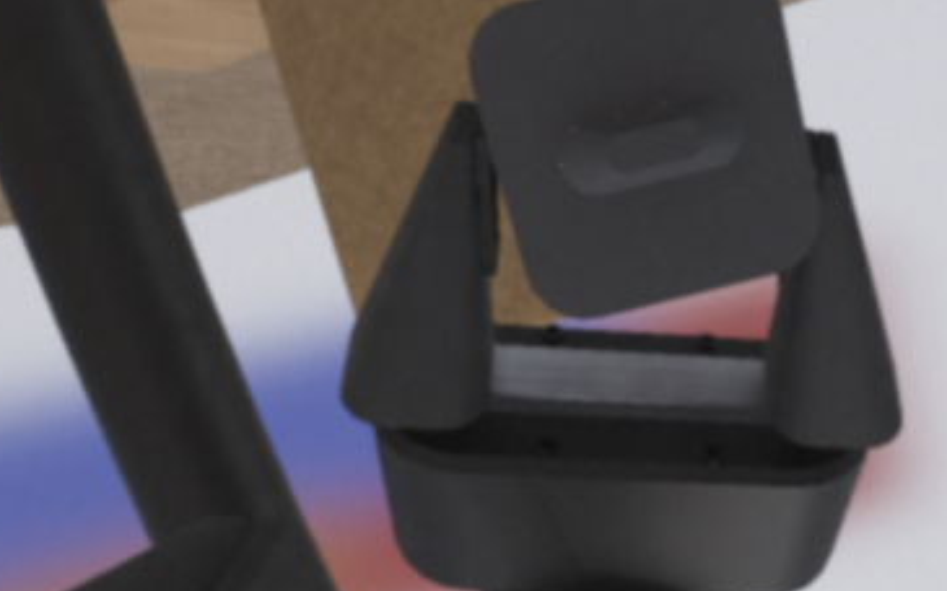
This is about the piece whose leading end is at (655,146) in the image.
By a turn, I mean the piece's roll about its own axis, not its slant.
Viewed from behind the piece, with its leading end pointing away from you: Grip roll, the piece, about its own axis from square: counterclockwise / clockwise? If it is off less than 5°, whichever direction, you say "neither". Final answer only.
Clockwise
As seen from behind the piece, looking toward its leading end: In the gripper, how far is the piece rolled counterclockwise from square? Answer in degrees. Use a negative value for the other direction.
-17
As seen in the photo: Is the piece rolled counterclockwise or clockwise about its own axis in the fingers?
Counterclockwise
